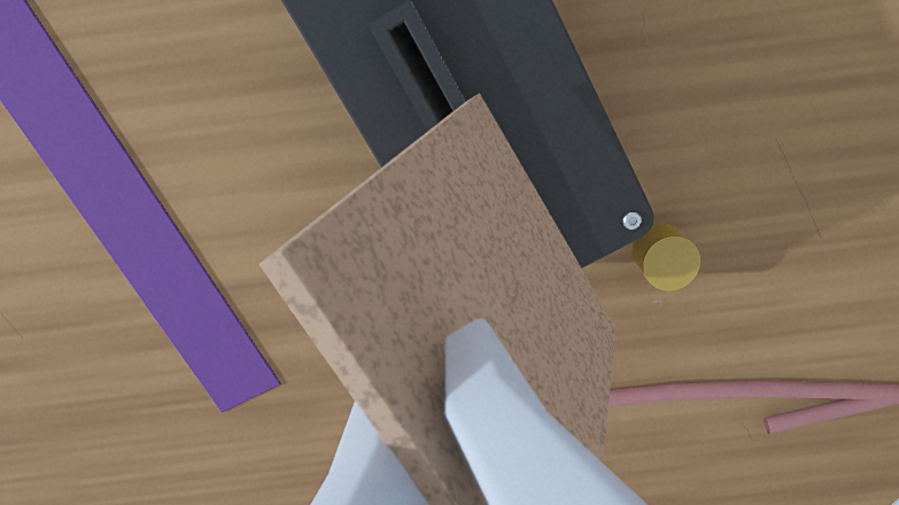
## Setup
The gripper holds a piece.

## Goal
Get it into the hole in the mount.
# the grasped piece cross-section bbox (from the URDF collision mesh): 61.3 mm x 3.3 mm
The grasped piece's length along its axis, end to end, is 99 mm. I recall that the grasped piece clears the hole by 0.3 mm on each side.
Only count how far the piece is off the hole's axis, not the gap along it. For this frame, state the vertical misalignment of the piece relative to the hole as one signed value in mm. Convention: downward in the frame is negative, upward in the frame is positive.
-13.1 mm

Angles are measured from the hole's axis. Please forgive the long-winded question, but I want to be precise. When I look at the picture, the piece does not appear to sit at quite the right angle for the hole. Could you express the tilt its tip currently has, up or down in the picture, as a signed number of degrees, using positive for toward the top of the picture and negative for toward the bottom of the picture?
+3°

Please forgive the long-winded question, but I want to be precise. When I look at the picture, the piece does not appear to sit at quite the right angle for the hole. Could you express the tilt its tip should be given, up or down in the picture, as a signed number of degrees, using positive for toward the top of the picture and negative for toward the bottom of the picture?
-3°

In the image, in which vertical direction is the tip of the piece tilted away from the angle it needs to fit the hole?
Up

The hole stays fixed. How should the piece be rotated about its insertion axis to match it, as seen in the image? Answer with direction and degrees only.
clockwise 3 degrees

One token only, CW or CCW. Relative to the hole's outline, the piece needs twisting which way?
CW

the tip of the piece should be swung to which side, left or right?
left

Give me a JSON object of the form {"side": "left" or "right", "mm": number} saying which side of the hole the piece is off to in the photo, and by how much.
{"side": "right", "mm": 17.2}
